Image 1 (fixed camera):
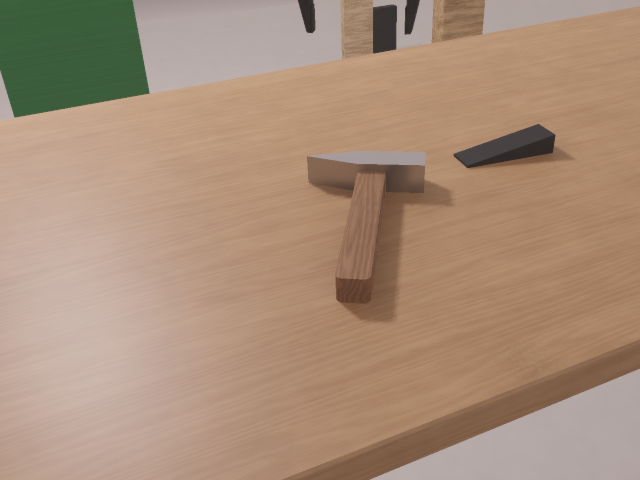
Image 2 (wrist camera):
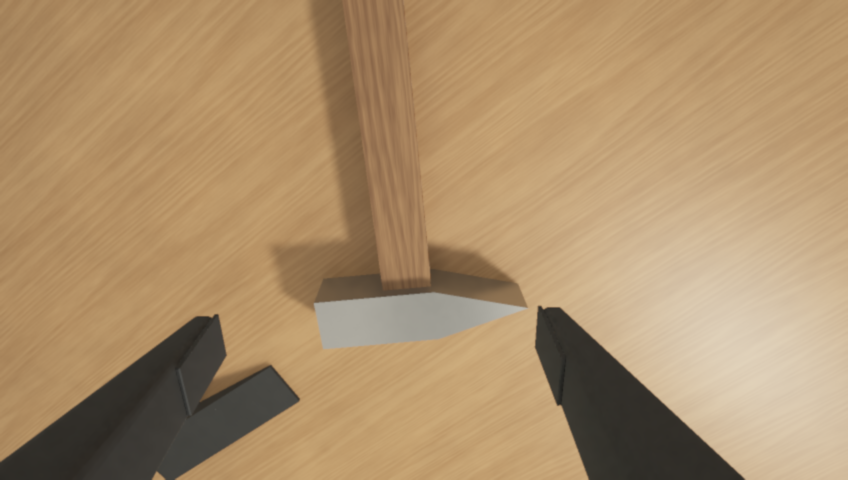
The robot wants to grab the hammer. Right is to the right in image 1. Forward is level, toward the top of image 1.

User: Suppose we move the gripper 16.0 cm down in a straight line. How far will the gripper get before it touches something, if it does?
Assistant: All the way
